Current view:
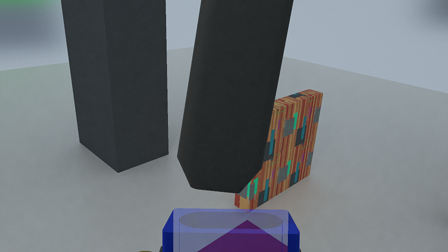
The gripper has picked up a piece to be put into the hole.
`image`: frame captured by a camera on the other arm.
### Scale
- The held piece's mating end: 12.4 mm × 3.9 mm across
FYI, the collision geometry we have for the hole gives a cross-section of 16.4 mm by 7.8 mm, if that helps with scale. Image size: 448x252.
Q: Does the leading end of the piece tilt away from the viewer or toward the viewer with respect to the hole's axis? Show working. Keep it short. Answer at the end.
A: If it were straight, the piece would be seen about 76° from end-on
It's seen about 72° from end-on
Its back end leans 76 - 72 = 4° toward the viewer, so its leading end points away from the viewer
Answer: away
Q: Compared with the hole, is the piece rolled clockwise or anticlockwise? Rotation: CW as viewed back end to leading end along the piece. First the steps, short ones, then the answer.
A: Across its leading end, its midline runs from (190, 186) to (240, 191)
Matched to the hole, that would run from (190, 184) to (241, 193)
So it's rolled about 12° anticlockwise
Answer: anticlockwise
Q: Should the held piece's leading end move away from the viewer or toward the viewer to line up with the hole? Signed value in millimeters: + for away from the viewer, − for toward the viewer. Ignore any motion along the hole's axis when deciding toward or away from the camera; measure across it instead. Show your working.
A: Leading end at (215, 188), hole at (230, 219)
Gap along the axis ≈ 6.1 mm
Pushed straight in, it lands at (215, 230)
Its miss has a component of 10.5 px toward the viewer
Scale that way ≈ 2.31 px/mm
Offset = 10.5 / 2.31 = 4.5 mm
Answer: 4.5
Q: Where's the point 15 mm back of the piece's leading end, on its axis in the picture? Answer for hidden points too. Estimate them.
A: (233, 85)
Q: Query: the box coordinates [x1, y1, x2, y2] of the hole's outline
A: [179, 211, 282, 229]
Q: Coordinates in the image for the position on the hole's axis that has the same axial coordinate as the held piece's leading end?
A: (231, 181)
